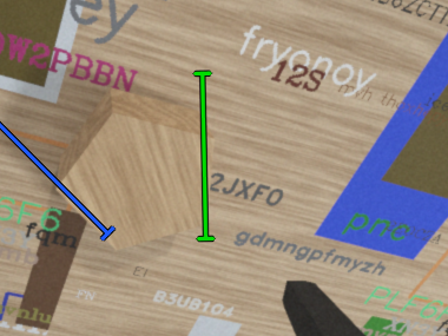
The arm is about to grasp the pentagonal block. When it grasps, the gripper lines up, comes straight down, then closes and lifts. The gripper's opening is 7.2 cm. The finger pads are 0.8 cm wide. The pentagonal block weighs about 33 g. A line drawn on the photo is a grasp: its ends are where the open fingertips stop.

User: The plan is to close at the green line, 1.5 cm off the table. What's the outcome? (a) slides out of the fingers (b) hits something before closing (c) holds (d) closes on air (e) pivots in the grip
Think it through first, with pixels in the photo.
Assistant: Open fingertips: [202, 73] and [205, 238]
Way in: clear.
The fingers overlap it by 1.0 cm from their tips.
Width at the pads: 3.8 cm
Once gripped, the pads press on it about 20° from head-on.
Weight: about 33 g
Center of mass: [137, 169], 2.4 cm horizontally from the middle of where it's gripped
The pads can hold that.
Answer: c
